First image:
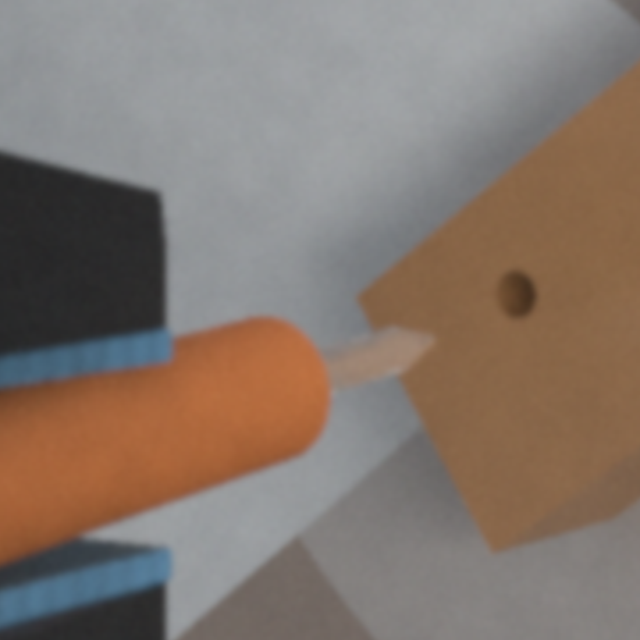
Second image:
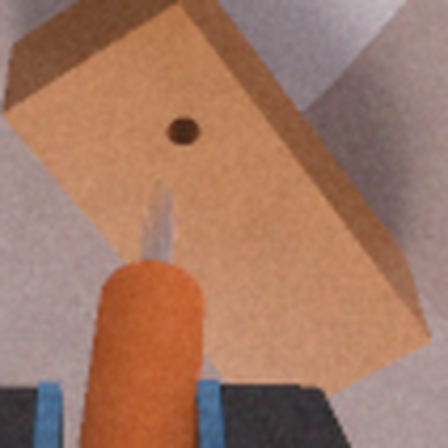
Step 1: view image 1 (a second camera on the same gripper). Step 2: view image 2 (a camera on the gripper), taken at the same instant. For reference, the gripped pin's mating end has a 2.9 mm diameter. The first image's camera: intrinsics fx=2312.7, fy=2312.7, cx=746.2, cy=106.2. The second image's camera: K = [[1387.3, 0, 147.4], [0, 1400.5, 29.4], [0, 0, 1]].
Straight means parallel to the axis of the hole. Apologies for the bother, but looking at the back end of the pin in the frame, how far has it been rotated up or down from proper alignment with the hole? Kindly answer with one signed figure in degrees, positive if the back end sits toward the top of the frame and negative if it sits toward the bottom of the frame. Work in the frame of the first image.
-5°
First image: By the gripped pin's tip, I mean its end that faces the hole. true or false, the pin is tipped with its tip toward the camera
false
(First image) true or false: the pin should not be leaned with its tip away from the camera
true
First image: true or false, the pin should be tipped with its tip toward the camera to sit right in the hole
true
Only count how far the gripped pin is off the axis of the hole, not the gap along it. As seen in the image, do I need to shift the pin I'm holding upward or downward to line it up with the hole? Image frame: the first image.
upward
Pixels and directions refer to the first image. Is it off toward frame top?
No
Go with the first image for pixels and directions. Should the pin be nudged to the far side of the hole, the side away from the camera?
No
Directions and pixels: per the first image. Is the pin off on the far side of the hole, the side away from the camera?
Yes
